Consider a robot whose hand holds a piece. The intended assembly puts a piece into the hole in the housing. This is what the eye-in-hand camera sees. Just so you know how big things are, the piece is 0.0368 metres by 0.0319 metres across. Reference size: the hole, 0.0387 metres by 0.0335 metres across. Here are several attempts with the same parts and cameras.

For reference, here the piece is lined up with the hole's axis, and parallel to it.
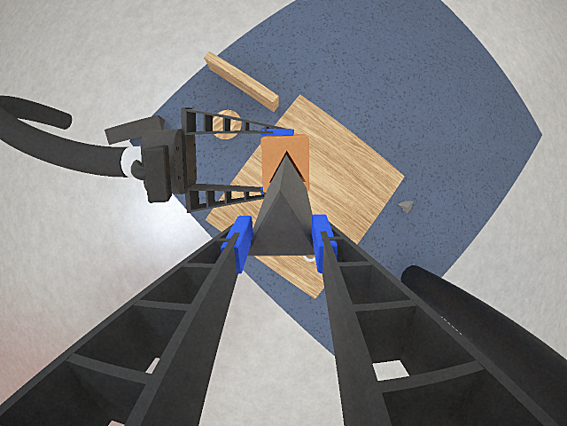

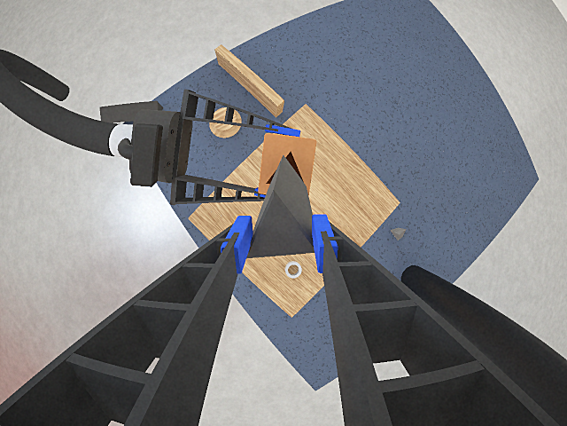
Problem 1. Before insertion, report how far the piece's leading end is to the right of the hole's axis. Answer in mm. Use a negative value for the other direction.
-1.9

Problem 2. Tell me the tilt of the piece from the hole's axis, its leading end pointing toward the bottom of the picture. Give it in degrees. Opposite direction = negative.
-4

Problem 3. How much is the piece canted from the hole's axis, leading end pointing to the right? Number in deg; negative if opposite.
1
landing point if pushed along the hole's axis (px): (285, 176)
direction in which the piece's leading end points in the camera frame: [0.01, -0.34, 0.94]

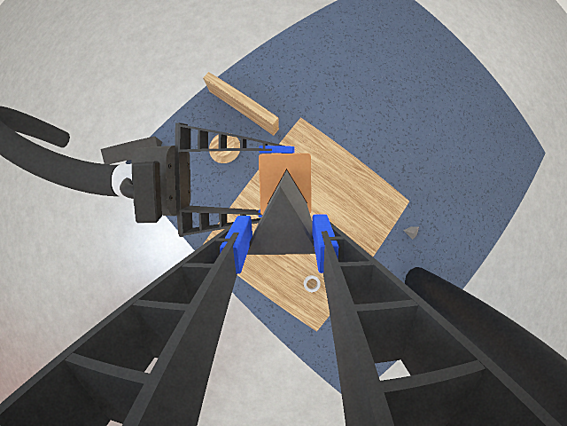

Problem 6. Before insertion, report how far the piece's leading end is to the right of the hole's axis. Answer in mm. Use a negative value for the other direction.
0.0

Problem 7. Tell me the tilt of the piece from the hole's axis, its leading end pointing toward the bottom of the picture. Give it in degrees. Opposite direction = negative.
0

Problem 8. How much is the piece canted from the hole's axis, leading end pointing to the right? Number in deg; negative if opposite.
0
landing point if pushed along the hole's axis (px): (287, 192)
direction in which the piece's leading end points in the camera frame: [0.02, -0.23, 0.97]
